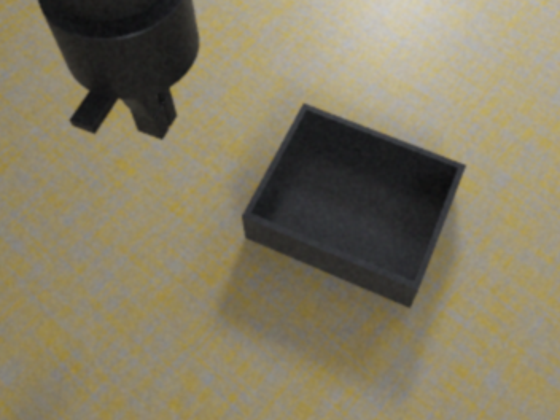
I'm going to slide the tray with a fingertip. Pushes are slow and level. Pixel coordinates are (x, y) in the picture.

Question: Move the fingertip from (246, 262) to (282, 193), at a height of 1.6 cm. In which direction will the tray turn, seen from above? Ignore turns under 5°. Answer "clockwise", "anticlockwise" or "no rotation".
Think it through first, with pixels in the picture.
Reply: In the picture, it goes mostly up.
The center of mass is at (354, 205).
The push's line passes left of the center of mass.
Pushing up, left of the center of mass, turns it clockwise.
Answer: clockwise
